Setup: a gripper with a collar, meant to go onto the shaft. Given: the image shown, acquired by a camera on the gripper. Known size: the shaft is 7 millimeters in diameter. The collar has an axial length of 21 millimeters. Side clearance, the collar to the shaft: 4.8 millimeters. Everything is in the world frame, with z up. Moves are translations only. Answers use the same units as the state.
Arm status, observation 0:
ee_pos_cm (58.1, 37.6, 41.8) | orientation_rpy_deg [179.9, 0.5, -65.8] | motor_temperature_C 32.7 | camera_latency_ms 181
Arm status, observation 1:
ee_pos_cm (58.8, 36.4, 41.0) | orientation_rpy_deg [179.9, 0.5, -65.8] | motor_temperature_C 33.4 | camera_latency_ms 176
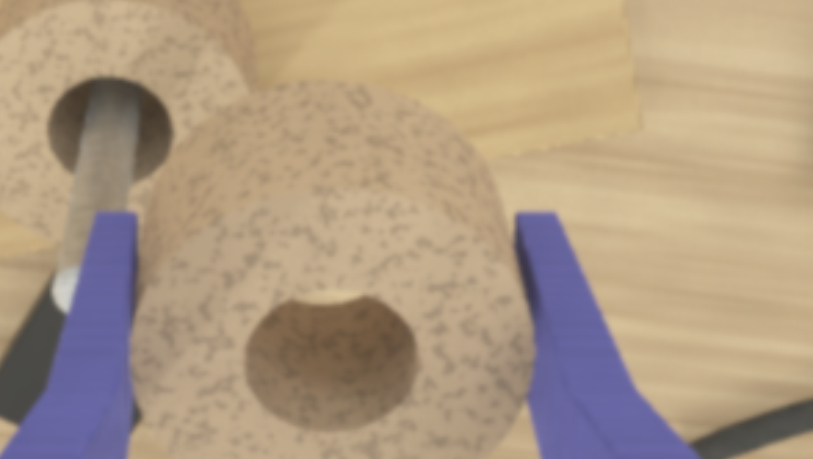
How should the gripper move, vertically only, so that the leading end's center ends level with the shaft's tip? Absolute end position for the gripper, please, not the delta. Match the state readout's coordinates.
(58.8, 36.4, 40.7)
